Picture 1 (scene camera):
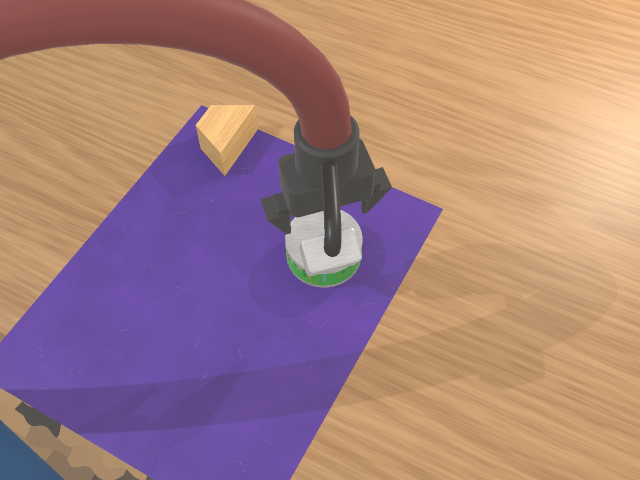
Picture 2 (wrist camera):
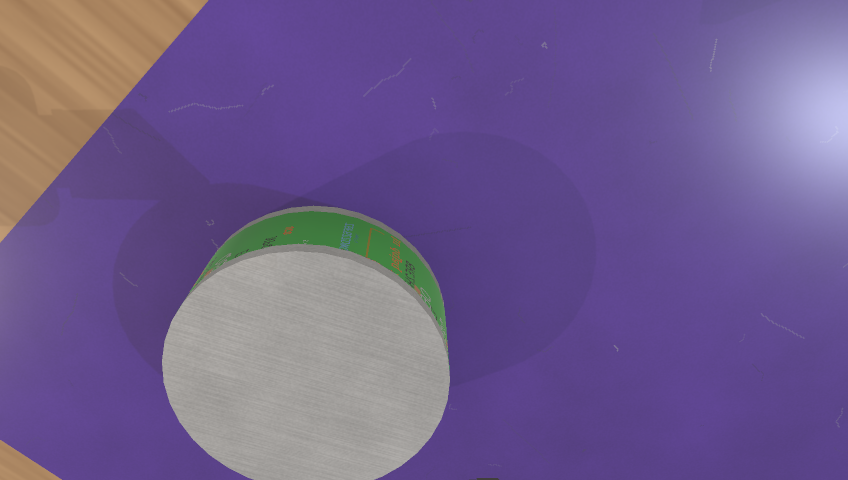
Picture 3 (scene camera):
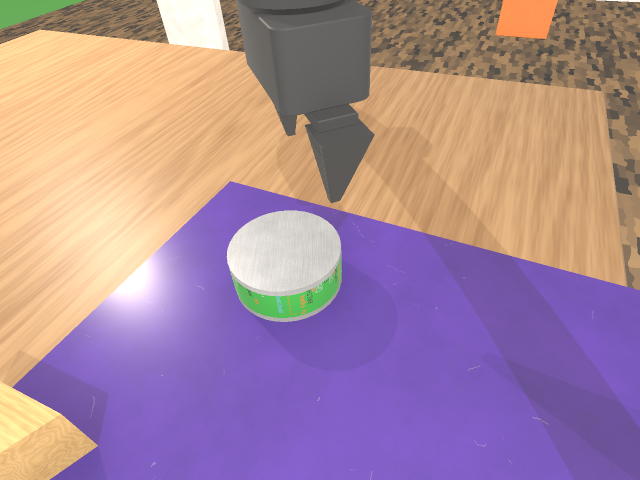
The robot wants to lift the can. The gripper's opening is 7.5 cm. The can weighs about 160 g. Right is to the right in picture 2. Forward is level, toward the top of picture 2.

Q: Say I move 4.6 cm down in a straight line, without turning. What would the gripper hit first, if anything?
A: Nothing
